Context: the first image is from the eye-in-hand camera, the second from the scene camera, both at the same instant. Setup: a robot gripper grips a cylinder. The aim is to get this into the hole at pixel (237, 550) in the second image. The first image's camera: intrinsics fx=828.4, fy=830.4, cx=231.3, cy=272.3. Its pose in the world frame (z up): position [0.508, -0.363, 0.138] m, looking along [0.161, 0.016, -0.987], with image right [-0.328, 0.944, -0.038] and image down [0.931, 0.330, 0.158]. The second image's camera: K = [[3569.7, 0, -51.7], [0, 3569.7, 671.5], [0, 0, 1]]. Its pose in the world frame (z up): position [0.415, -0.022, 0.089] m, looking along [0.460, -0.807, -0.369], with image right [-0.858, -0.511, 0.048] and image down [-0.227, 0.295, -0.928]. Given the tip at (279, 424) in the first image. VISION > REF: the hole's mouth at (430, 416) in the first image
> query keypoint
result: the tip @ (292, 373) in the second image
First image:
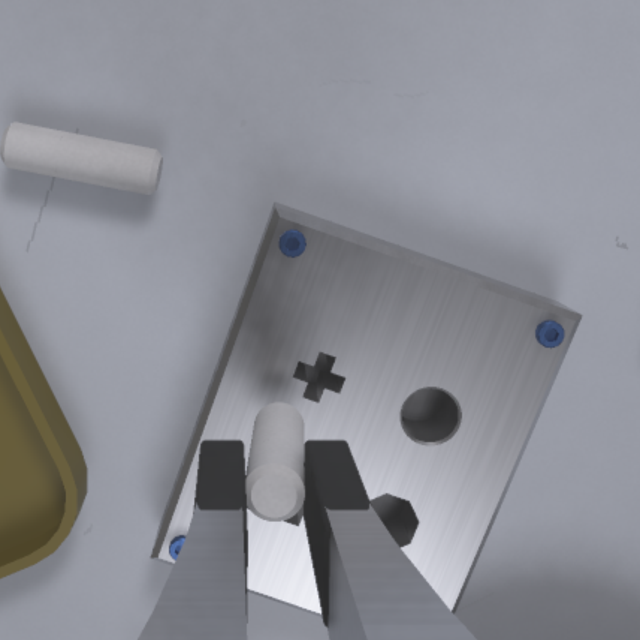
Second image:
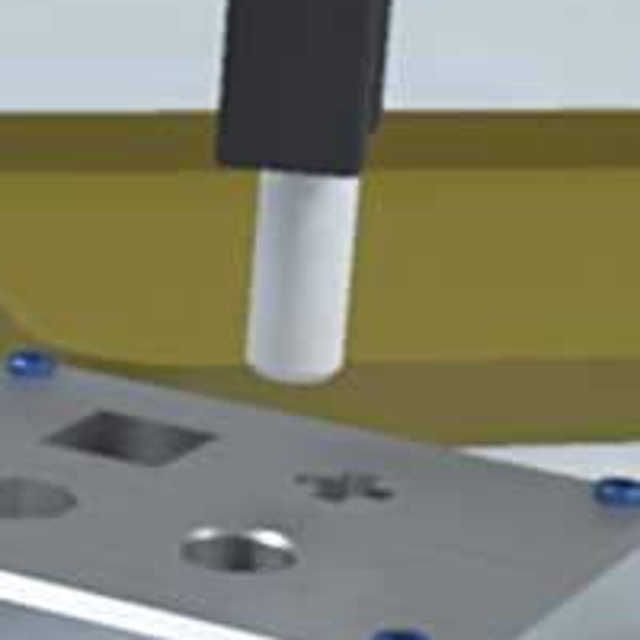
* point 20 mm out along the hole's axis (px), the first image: (453, 453)
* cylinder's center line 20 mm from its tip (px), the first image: (276, 464)
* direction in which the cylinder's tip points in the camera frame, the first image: [0.08, -0.16, 0.98]
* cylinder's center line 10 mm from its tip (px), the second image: (300, 277)
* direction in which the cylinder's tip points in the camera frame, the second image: [-0.05, 0.94, 0.33]
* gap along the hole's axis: 8.7 mm
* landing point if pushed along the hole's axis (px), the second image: (285, 455)
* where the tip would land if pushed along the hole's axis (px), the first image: (278, 409)

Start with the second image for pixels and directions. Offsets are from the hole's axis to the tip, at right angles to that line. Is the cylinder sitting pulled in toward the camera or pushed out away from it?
Pushed out away from the camera, 30.5 mm.

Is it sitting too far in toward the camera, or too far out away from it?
Too far out away from it

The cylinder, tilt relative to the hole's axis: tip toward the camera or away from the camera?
toward

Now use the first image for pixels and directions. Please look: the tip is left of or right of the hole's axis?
left

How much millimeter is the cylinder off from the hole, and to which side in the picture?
28.8 mm to the left
